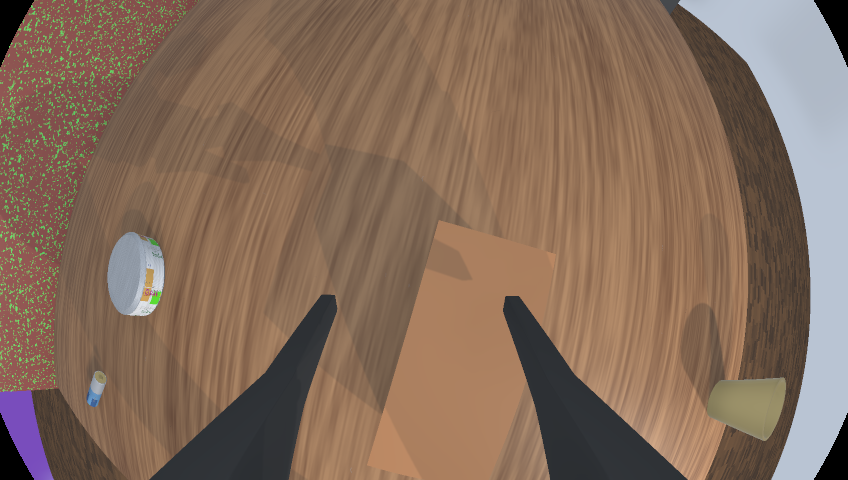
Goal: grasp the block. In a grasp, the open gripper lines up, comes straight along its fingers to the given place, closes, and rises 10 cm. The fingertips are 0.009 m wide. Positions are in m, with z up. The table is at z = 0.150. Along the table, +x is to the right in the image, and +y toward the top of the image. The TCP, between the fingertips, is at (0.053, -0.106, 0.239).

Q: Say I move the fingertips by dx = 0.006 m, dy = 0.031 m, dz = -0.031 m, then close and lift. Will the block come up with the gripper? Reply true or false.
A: false
